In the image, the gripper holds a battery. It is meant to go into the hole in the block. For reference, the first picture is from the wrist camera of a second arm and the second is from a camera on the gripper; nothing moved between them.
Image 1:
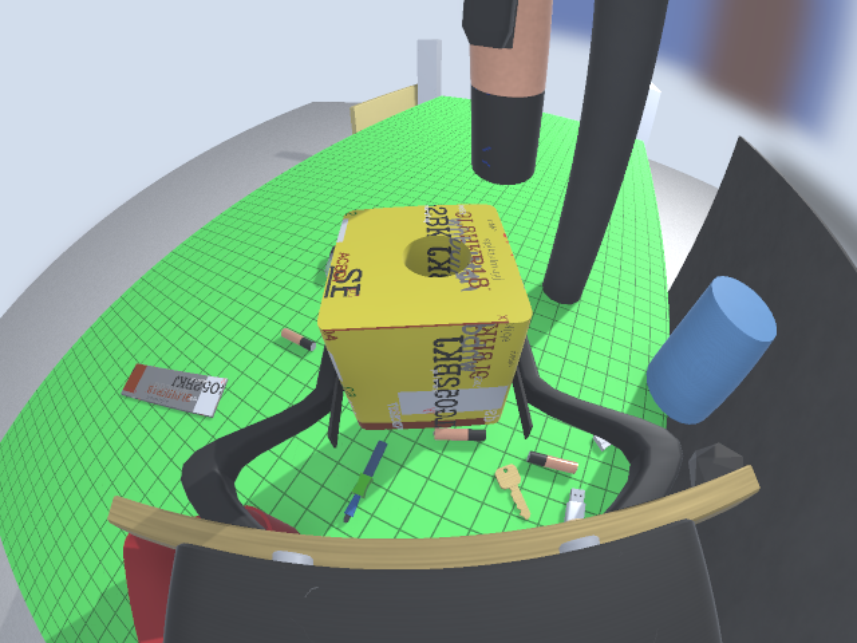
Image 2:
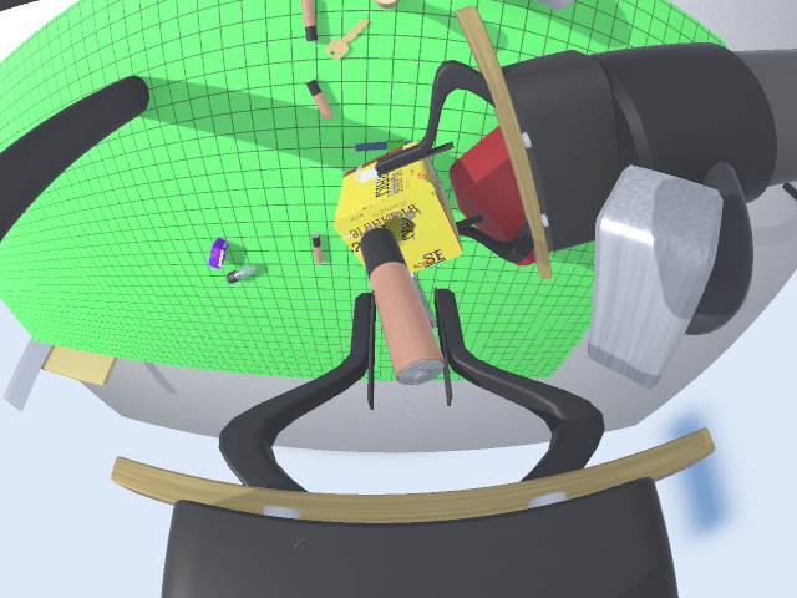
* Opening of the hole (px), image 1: (436, 254)
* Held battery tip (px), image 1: (503, 167)
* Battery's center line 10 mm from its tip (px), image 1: (506, 115)
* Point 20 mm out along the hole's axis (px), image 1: (435, 153)
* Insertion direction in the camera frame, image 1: [0.02, 0.67, 0.75]
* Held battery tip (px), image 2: (377, 241)
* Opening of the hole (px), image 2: (399, 232)
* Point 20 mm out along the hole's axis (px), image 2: (401, 272)
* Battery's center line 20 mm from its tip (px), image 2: (393, 290)
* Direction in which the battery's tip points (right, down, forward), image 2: [-0.24, -0.71, 0.66]
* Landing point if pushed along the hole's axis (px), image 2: (378, 210)
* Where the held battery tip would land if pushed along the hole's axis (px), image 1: (494, 247)
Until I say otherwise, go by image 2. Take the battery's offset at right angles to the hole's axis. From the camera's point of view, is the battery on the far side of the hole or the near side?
The near side
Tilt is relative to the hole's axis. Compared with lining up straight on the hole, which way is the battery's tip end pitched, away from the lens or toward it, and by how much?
Away from the lens, 1.6°
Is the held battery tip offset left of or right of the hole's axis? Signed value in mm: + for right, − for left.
-6.8
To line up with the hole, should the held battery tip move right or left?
Right
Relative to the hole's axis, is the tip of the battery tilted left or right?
Left
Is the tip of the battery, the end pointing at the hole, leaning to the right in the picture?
No
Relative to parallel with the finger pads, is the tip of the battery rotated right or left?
Left
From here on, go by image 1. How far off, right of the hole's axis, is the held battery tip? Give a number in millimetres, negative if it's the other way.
10.8
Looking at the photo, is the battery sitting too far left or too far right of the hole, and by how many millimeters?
Too far right, 10.8 mm
